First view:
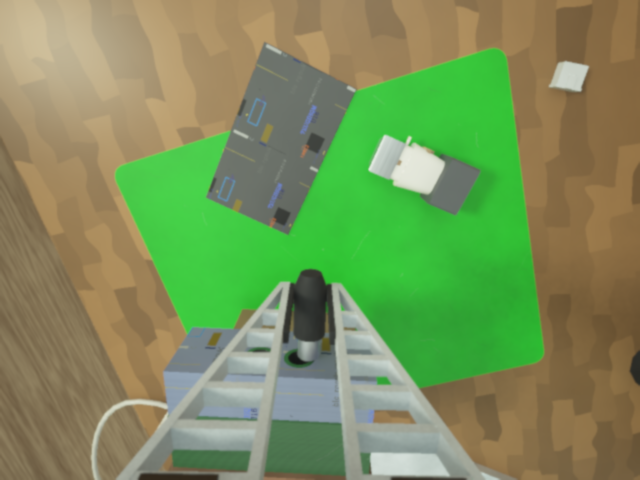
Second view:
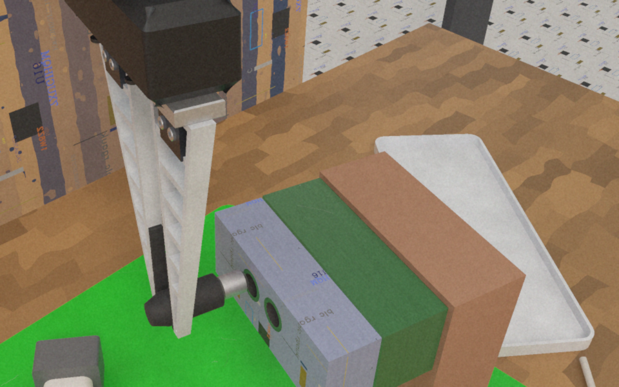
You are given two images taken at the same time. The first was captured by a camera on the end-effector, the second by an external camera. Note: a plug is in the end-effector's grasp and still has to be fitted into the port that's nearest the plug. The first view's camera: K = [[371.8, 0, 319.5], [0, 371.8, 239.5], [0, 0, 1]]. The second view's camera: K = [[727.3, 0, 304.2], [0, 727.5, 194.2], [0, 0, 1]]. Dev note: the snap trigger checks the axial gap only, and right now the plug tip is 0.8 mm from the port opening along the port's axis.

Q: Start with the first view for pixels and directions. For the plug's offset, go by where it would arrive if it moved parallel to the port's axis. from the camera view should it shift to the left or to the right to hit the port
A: to the left
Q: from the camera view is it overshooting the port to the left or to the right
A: to the right
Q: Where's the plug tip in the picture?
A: [308, 357]
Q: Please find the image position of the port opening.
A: [299, 357]
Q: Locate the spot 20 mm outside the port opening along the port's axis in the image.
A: [300, 323]
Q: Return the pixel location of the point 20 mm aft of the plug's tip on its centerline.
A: [309, 322]
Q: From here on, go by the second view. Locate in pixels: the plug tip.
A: [244, 279]
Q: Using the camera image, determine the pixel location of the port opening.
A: [251, 285]
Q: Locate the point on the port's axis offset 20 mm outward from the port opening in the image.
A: [210, 300]
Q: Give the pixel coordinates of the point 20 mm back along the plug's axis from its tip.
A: [204, 294]
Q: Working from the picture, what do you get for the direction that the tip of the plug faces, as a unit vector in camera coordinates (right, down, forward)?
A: [0.86, -0.28, 0.44]
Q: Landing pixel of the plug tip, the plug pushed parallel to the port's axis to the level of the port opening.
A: [246, 278]
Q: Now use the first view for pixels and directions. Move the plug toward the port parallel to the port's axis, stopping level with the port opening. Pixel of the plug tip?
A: [308, 358]
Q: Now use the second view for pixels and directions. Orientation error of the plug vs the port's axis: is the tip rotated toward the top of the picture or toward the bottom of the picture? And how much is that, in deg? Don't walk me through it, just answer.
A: 0°
